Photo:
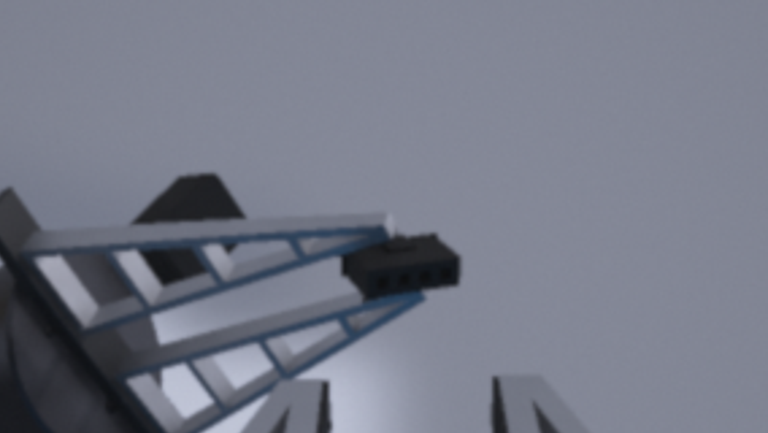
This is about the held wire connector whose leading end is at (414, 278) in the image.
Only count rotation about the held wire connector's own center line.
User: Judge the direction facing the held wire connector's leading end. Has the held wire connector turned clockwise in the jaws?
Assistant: yes
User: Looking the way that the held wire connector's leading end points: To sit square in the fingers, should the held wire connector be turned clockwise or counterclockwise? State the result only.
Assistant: clockwise
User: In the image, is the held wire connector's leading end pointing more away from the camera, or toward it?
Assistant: toward
